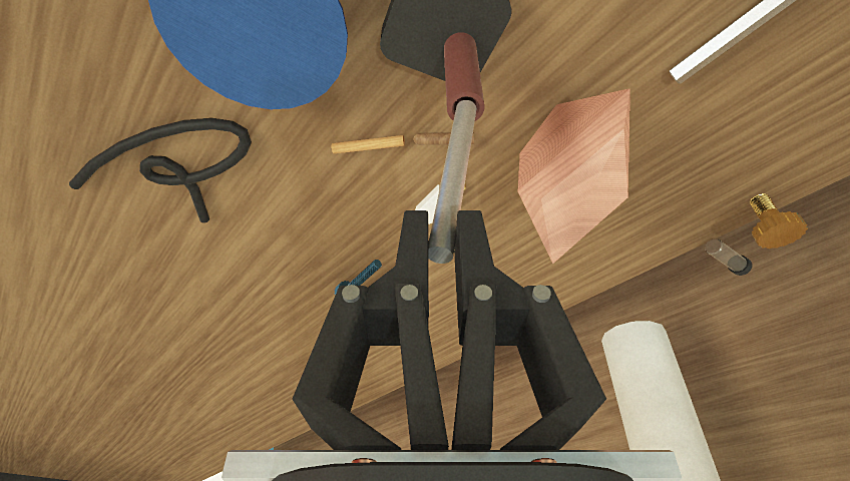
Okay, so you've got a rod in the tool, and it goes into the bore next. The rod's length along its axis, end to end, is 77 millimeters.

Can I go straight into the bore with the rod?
Not yet. Tilt the rod's tail end 9 deg right, pivoting on its tip. Shift the rod 0.1 cm to the far side. Then push it straight in.
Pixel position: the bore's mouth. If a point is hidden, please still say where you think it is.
(465, 108)
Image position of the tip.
(466, 108)
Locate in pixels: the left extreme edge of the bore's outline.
(453, 110)
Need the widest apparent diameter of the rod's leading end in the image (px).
20 px
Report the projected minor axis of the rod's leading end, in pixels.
17 px
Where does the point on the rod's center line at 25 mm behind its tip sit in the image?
(459, 147)
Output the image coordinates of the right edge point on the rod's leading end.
(476, 108)
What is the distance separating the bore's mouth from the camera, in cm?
19.9 cm
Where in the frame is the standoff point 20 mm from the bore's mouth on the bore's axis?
(468, 138)
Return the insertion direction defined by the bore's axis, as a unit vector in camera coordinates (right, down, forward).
[0.00, -0.78, 0.63]
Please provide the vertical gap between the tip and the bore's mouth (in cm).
0.2 cm
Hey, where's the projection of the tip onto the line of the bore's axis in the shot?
(465, 110)
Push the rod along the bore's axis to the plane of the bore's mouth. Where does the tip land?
(466, 106)
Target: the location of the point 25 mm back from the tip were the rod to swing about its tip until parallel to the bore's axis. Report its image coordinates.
(470, 148)
